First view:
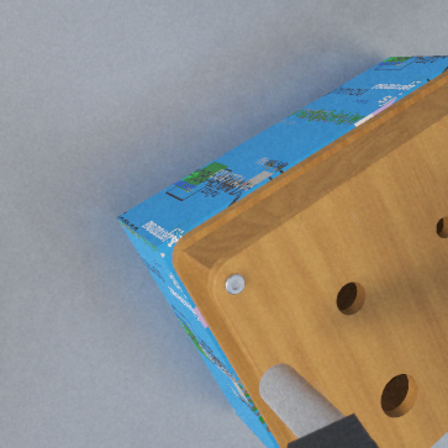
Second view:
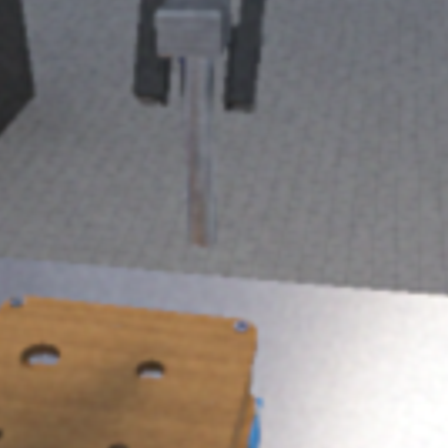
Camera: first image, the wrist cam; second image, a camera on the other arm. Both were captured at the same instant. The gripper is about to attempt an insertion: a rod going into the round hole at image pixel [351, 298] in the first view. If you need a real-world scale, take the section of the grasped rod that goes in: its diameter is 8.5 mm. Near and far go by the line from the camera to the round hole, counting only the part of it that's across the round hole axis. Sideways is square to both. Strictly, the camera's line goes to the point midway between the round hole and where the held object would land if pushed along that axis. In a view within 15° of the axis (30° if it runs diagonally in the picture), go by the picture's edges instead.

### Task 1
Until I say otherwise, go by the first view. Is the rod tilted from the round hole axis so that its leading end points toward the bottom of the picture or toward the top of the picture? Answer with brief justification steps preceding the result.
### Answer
Leading end at (277, 382)
10 mm back along its center line: (297, 403)
If it were straight, that would be at (298, 400)
The difference has a component of 2.3 px toward the bottom of the picture
At about 5.42 px/mm, that's 2.3 / 5.42 = 0.4 mm
Its back end leans asin(0.4 / 10) = 2° that way, so its leading end points toward the top of the picture
Answer: Up

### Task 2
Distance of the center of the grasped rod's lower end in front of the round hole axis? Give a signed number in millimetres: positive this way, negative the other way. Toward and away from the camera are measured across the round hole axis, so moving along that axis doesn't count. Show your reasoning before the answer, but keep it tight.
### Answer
The first view: leading end at (277, 382), round hole at (351, 298)
The second view: leading end at (203, 241), round hole at (150, 369)
Let g be the gap along the axis, d the offset away from the first view's camera, and s the offset downward in the first view
s ≈ 24.6 mm
In the first view it looks -5.6 mm out along the axis: 0.56 g + 0.82 d - 0.09 s = -5.6
In the second view it looks 36.6 mm out along the axis: 0.77 g - 0.08 d + 0.63 s = 36.6
Solving: g = 25.2 mm, d = -21.3 mm
Answer: +21.3

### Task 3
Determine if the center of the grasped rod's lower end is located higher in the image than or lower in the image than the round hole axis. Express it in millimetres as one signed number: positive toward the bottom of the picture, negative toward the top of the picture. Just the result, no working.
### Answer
+24.6

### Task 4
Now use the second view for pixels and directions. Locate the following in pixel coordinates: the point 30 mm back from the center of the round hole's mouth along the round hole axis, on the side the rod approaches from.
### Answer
(144, 282)

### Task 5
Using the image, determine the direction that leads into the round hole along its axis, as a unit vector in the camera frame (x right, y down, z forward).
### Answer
[0.02, 0.75, 0.66]

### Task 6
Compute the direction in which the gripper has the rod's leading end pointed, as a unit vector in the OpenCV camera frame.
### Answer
[0.04, 0.78, 0.63]

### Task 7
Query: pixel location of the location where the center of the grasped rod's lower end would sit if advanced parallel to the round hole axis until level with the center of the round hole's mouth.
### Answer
(204, 311)

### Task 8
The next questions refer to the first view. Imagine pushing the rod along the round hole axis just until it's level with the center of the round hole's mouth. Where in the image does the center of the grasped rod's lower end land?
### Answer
(233, 344)

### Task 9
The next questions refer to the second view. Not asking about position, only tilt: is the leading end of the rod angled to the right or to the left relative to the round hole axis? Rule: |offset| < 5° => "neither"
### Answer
neither
